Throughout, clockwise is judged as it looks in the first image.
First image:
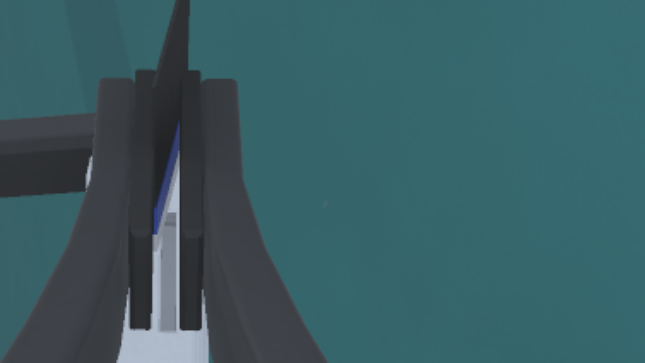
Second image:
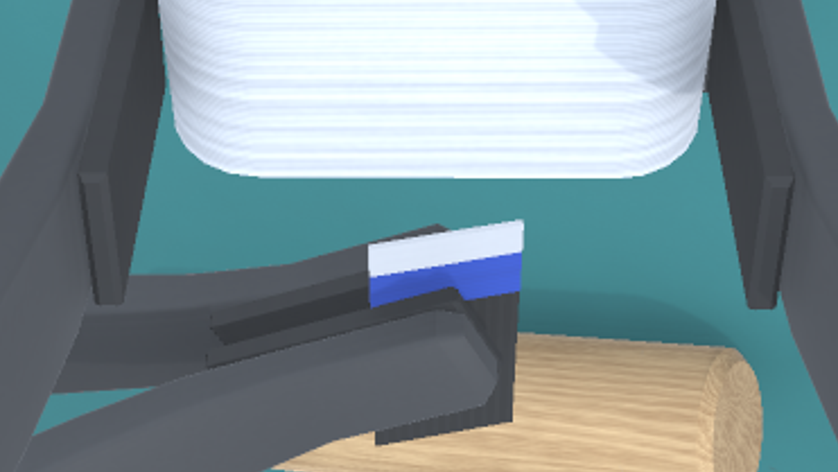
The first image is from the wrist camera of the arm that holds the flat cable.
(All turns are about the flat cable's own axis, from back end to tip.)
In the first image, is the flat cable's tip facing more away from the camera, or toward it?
Away
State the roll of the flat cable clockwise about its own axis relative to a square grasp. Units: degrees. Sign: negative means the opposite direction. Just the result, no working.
12
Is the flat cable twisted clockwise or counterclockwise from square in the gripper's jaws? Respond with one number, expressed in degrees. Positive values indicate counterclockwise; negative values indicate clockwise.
-12
